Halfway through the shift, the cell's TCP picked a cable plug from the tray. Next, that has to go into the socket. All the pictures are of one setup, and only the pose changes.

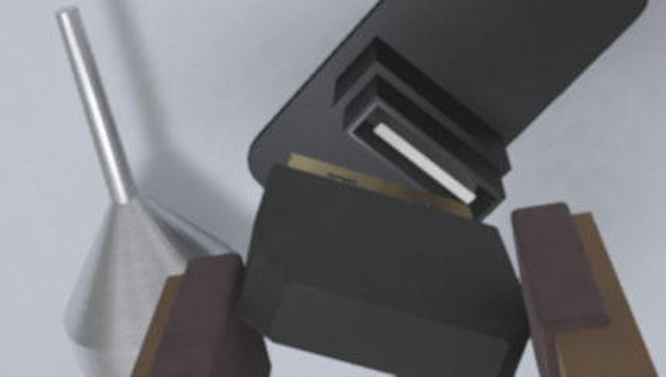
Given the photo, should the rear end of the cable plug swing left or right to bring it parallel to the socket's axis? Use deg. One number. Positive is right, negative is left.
-3

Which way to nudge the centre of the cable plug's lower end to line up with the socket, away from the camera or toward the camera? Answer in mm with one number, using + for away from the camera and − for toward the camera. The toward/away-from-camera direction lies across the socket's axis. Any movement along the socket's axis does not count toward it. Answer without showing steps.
+9

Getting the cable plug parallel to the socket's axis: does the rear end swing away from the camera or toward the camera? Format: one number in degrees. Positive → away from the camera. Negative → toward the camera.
+7

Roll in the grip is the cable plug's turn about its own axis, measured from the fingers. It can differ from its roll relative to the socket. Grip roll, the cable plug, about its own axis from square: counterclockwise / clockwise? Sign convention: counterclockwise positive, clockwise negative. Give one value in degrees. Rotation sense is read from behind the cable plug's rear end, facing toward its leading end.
-29

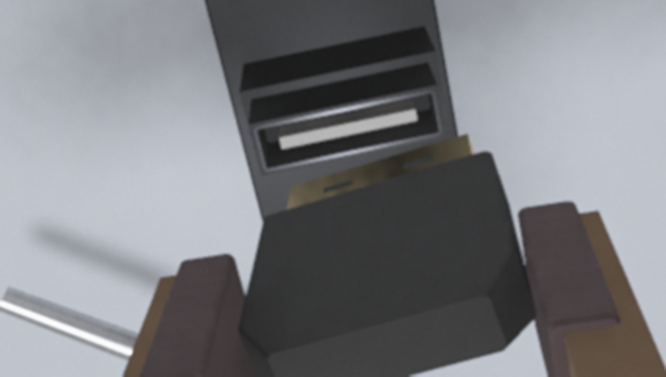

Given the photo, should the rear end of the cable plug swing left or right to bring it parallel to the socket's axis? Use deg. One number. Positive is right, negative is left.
+6

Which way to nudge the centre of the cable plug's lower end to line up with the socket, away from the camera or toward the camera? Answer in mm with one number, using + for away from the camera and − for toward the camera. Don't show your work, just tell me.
-4

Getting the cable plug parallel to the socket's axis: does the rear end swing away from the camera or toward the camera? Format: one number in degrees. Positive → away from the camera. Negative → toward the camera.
-1

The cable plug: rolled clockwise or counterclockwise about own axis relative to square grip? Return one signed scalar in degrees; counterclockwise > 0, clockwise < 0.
+8

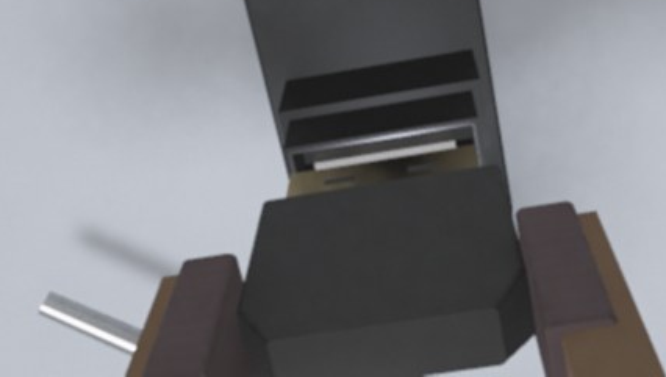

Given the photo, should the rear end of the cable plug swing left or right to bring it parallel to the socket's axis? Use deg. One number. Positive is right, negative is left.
0

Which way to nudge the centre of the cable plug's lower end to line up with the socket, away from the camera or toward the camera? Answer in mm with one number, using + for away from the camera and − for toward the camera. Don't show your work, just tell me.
0

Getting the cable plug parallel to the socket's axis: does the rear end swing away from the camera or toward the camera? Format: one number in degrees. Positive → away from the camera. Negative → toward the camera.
0

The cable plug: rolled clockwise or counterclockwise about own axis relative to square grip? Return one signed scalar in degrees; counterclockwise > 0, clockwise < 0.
0

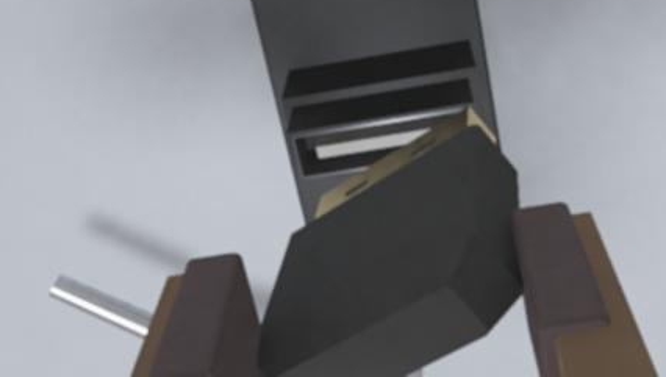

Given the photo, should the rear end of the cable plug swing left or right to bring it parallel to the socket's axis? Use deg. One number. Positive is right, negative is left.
+6

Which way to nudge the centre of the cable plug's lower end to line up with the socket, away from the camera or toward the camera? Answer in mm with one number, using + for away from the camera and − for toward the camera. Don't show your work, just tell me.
+2

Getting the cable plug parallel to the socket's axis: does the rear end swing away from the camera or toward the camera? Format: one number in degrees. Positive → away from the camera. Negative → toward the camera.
-5

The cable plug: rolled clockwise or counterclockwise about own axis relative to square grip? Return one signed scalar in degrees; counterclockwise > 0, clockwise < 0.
+28

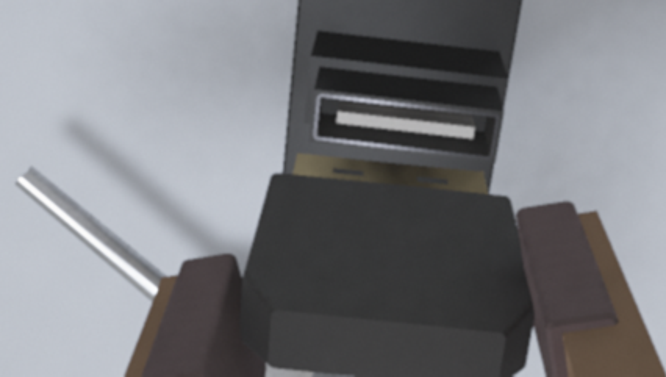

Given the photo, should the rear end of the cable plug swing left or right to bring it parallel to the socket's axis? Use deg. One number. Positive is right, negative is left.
0

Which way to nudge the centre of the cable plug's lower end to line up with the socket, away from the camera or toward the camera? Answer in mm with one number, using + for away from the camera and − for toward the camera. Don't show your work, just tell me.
-4

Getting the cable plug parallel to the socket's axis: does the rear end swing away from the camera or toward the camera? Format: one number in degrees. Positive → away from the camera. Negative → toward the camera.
0

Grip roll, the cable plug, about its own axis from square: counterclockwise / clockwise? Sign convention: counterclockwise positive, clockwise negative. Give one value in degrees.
-16

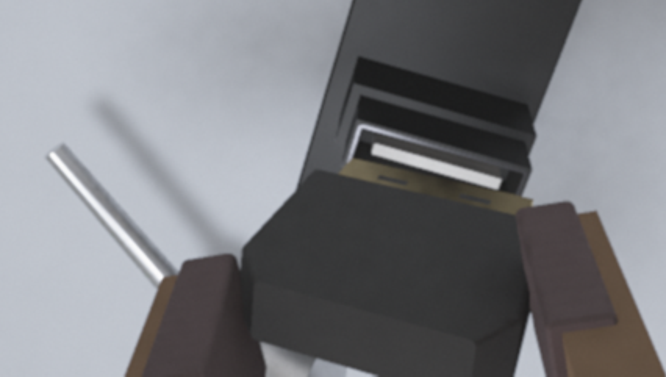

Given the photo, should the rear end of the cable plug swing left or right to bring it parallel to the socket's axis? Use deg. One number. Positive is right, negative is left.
+15

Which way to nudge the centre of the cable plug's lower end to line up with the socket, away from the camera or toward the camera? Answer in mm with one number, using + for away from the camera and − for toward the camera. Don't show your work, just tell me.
+5

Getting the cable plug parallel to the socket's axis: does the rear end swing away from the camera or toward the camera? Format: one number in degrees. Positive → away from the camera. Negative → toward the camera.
+6

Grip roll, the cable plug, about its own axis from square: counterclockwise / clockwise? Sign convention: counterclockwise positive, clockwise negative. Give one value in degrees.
-17

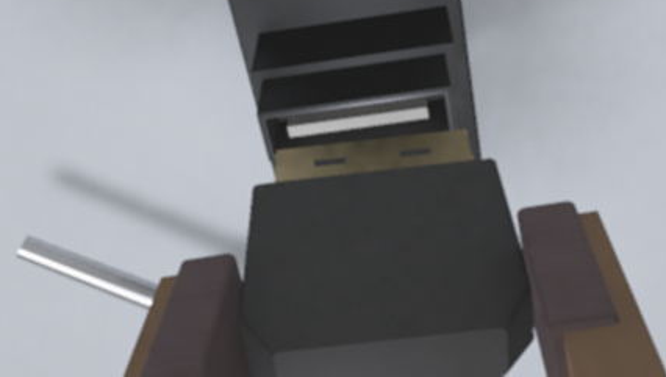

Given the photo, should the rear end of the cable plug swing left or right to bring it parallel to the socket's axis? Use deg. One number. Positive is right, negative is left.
-2

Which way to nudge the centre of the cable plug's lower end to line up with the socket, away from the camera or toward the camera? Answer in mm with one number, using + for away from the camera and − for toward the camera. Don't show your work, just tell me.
0

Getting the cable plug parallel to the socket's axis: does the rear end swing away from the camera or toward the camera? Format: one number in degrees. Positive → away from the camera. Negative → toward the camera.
0

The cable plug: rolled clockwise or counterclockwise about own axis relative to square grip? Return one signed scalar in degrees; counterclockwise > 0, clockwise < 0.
-5
